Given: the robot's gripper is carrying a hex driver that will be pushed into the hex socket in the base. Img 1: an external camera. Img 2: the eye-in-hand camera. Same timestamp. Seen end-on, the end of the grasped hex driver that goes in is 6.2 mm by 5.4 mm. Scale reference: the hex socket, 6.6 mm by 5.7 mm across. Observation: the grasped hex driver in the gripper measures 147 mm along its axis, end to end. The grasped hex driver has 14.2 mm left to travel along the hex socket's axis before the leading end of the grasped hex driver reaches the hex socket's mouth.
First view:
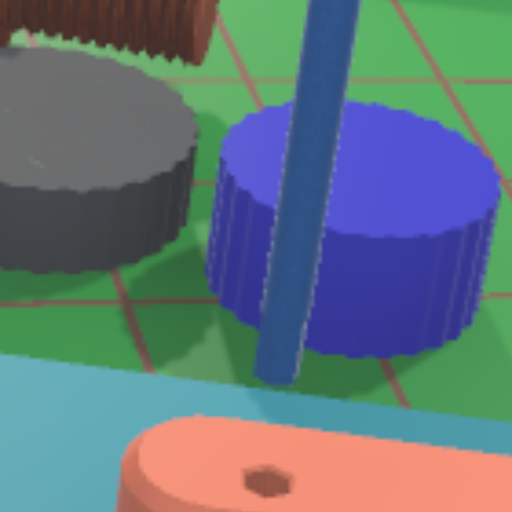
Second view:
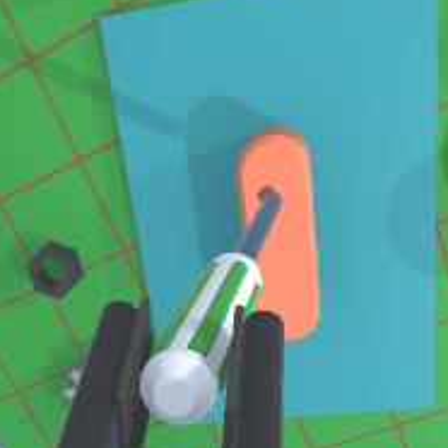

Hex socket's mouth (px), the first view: (267, 480)
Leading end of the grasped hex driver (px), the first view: (275, 375)
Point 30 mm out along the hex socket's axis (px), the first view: (298, 283)
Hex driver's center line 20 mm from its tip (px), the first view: (296, 246)
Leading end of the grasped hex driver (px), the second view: (273, 200)
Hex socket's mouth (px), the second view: (266, 196)
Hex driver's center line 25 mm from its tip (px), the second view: (264, 218)
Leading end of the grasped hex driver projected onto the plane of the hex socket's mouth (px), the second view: (275, 192)
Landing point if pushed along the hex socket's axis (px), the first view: (261, 465)

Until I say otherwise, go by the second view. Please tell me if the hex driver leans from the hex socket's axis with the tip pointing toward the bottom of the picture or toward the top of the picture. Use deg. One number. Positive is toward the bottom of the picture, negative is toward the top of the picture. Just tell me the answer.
-1

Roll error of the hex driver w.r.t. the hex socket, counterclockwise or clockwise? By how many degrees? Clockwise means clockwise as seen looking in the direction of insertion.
Can't tell exactly from this view: somewhere between 18° clockwise and 14° counterclockwise. A closer look or another angle would help.

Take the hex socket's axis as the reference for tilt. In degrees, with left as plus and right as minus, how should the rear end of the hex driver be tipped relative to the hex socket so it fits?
-4°

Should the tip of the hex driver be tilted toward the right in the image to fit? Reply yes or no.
no

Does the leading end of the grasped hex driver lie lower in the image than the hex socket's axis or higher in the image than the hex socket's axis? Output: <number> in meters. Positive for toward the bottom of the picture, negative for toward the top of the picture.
-0.0014
